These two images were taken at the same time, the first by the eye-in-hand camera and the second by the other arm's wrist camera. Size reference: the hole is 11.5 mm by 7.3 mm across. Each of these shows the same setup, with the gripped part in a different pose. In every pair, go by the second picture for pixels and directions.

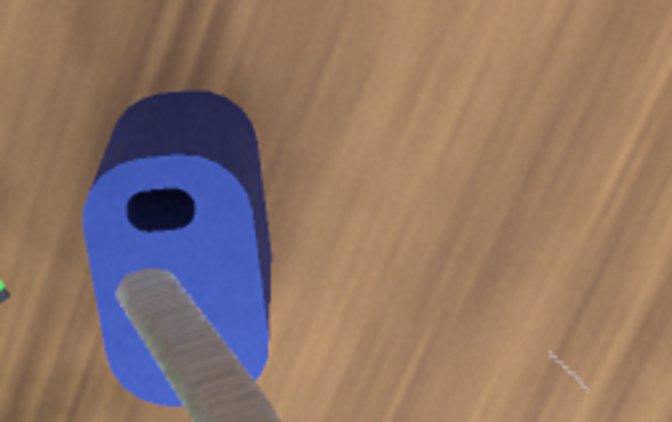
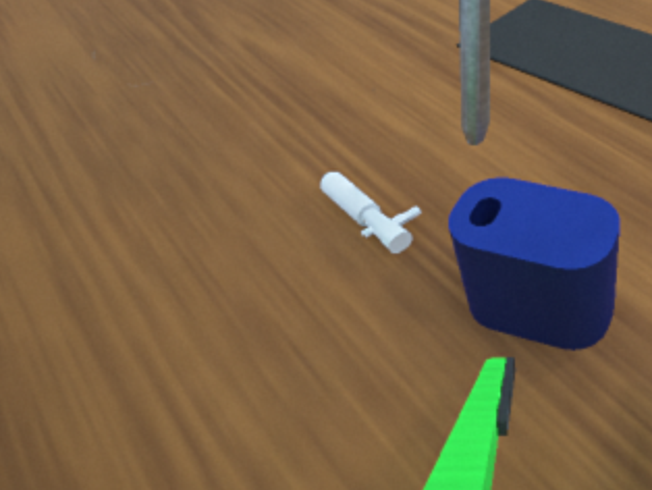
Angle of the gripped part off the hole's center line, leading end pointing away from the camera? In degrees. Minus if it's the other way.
-17
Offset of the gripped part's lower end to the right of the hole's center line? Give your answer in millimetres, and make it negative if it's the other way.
+1
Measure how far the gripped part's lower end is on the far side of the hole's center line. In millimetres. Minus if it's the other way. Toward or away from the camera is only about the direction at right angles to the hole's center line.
-2
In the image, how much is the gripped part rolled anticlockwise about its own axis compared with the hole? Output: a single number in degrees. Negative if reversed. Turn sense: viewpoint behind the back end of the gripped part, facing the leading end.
+2
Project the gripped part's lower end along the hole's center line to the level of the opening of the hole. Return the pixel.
[488, 215]

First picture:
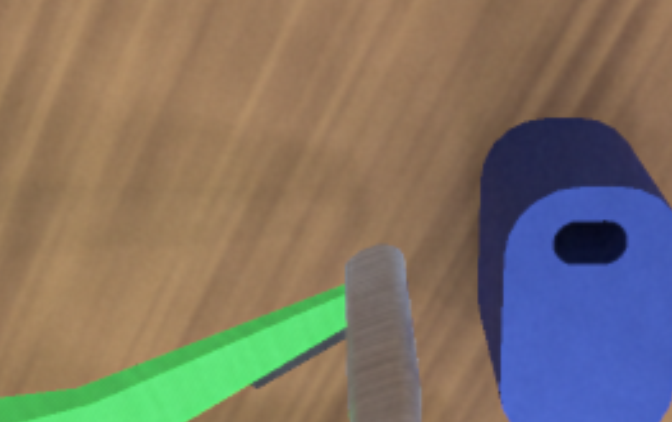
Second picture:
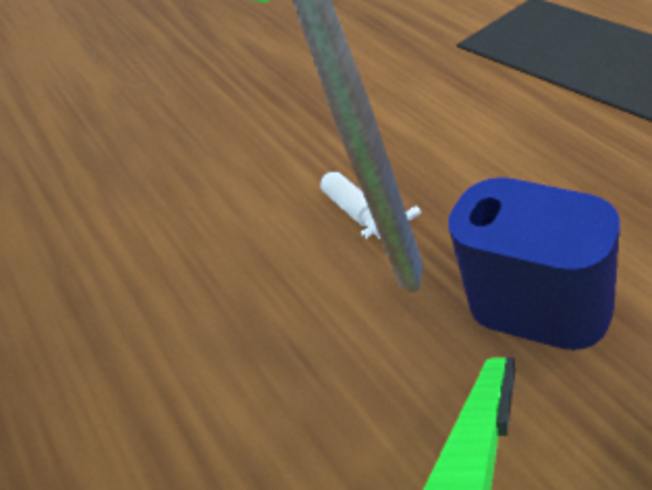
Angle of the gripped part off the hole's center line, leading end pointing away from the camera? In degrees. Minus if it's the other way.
0
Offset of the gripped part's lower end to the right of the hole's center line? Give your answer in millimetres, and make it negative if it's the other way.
-21
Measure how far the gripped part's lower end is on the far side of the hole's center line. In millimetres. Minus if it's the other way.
-26
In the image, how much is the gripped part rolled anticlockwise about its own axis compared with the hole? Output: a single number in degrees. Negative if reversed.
+20
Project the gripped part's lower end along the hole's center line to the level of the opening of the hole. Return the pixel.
[422, 304]
